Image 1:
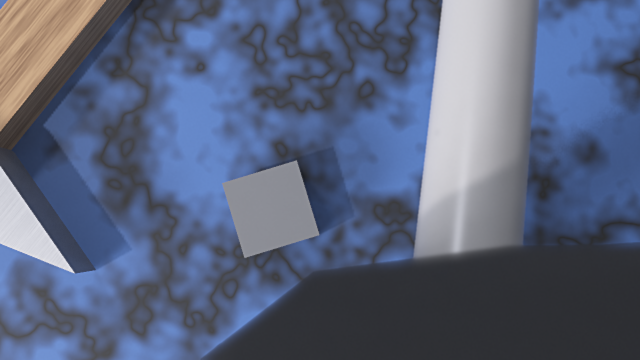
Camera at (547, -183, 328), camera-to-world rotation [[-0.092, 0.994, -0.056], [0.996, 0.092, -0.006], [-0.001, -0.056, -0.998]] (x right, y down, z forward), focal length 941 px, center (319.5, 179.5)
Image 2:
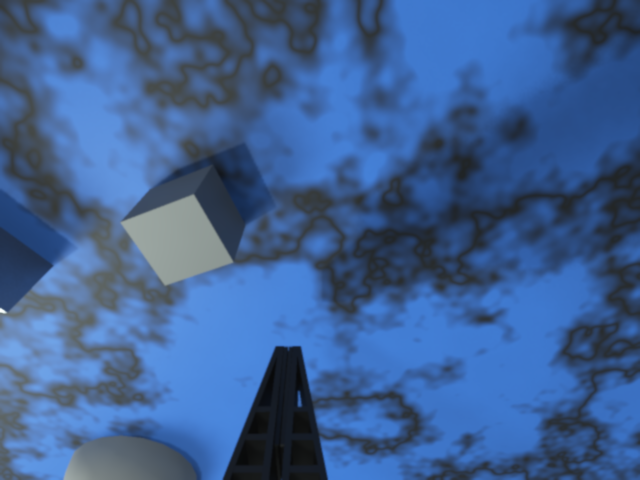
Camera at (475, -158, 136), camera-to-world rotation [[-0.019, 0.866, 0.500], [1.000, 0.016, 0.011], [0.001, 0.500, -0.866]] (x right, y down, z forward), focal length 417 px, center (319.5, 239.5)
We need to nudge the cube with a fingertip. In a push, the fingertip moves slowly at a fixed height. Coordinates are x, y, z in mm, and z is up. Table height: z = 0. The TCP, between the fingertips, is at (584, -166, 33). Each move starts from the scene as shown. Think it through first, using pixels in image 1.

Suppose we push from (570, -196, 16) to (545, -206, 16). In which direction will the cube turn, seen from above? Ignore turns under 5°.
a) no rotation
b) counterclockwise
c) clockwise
Center of mass: (272, 209)
Path: (276, 299) to (253, 220)
Looking along the push, its line passes 7 mm left of the center of mass.
Pushing on the left turns it clockwise.
Answer: c

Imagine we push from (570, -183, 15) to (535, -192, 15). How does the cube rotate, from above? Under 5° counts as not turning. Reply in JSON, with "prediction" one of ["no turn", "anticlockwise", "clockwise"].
Center of mass: (272, 209)
Path: (313, 303) to (297, 195)
Looking along the push, its line passes 9 mm right of the center of mass.
Pushing on the right turns it counterclockwise.
Answer: {"prediction": "anticlockwise"}
